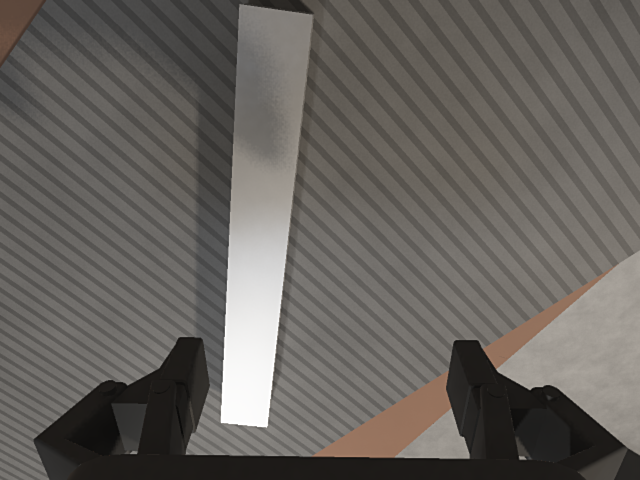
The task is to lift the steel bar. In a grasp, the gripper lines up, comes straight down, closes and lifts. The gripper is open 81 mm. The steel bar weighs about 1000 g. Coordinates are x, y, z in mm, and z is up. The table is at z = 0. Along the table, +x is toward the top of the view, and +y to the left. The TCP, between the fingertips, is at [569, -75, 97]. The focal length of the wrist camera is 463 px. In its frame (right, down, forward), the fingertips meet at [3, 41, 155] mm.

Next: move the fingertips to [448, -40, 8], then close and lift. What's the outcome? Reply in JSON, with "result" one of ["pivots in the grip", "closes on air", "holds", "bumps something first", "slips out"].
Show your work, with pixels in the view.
Open fingertips: [206, 411] and [335, 412]
Their height above the table: 8 mm
Way in: clear.
The fingers overlap it by 13 mm from their tips.
Width at the pads: 27 mm
Once gripped, the pads press on it head-on.
Weight: about 1000 g
Center of mass: [259, 254], 111 mm horizontally from the middle of where it's gripped
That's more twist than the pads can resist.
Answer: {"result": "pivots in the grip"}
